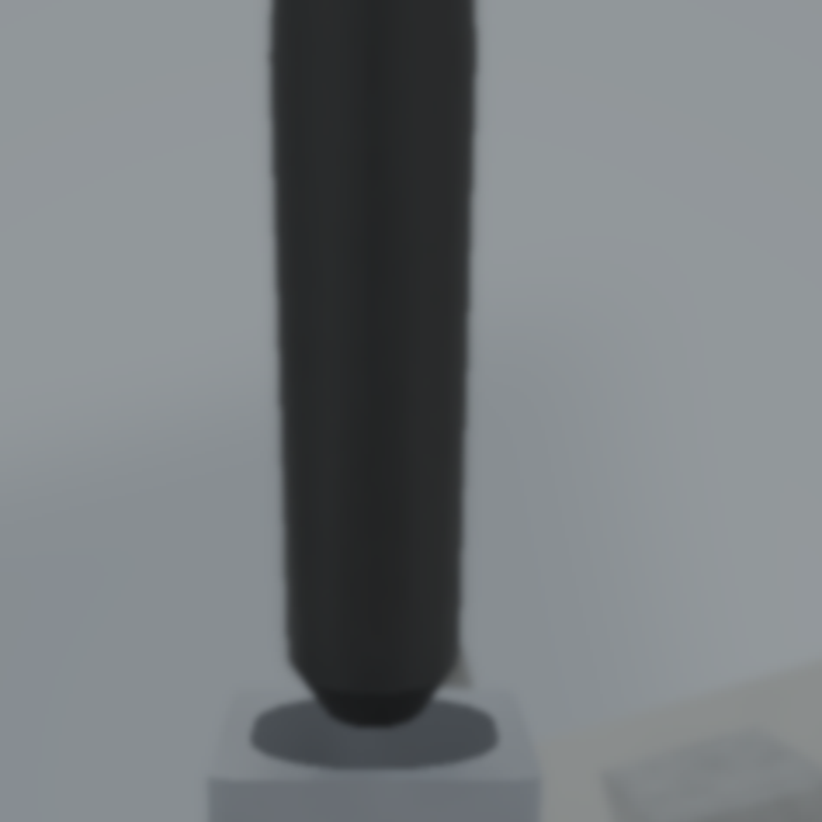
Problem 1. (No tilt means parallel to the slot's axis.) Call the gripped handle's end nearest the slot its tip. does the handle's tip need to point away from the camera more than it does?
no

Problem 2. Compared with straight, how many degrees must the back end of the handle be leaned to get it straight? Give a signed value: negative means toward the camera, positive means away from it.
+16.4°

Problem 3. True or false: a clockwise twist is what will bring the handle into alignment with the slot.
False

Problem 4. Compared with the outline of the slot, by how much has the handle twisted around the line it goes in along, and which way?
Clockwise, 3.0°.

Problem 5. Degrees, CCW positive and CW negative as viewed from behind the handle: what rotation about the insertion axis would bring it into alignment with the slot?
3.0°

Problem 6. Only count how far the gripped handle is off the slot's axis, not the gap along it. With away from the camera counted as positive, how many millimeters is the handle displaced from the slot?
1.9 mm
